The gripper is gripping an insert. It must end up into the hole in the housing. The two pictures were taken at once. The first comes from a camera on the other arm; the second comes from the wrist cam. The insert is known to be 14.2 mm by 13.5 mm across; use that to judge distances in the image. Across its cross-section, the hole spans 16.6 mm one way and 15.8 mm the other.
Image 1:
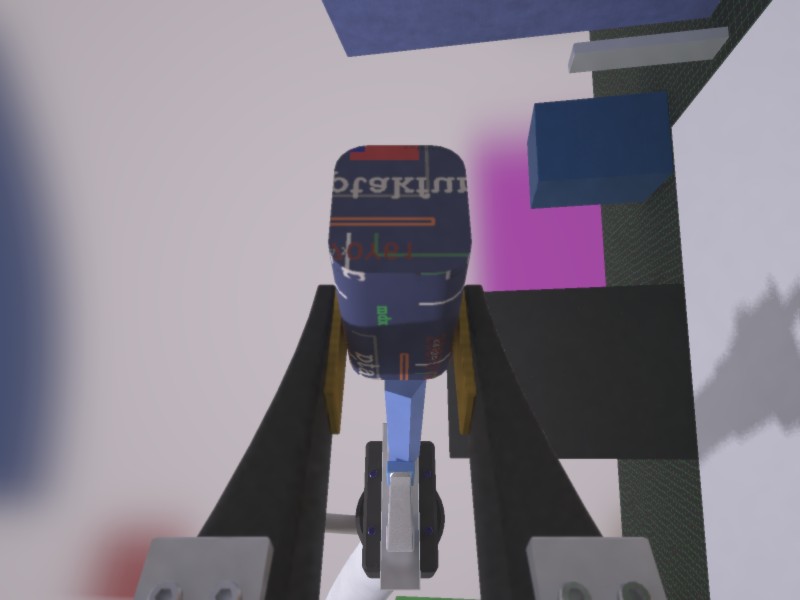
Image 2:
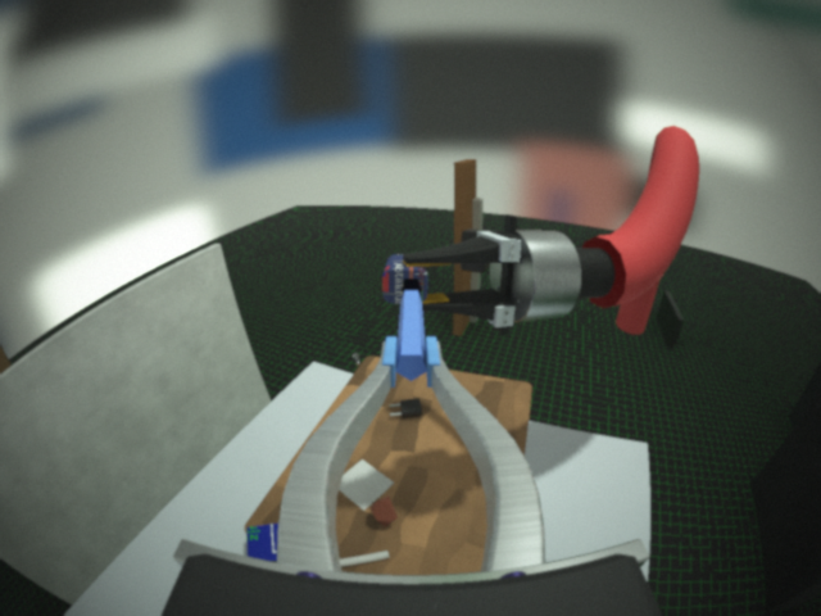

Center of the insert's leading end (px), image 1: (403, 377)
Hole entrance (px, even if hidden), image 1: (403, 340)
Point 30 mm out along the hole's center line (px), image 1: (403, 382)
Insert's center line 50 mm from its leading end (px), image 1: (403, 427)
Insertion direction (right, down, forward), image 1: [0.00, -0.52, -0.85]
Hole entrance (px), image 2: (411, 287)
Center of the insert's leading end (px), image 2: (411, 299)
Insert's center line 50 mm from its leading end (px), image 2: (411, 329)
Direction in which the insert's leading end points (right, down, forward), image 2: [0.00, -0.37, 0.93]
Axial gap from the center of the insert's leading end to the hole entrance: 25.8 mm
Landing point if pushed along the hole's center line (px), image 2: (411, 287)
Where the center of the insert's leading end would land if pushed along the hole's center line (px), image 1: (404, 340)
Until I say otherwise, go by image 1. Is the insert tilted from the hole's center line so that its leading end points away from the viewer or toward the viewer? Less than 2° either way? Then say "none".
none
